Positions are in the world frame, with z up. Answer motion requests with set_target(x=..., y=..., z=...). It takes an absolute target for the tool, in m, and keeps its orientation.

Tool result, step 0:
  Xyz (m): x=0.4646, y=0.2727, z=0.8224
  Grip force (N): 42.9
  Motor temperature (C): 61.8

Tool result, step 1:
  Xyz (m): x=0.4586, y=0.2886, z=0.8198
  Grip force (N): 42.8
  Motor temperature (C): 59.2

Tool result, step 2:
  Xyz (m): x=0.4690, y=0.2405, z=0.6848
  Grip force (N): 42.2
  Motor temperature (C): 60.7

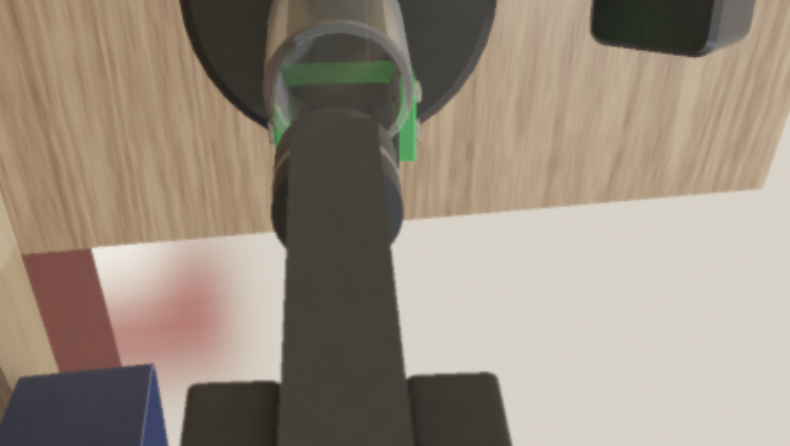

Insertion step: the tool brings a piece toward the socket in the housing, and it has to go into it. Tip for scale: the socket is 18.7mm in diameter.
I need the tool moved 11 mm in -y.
set_target(x=0.4690, y=0.2295, z=0.6848)
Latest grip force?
42.2 N
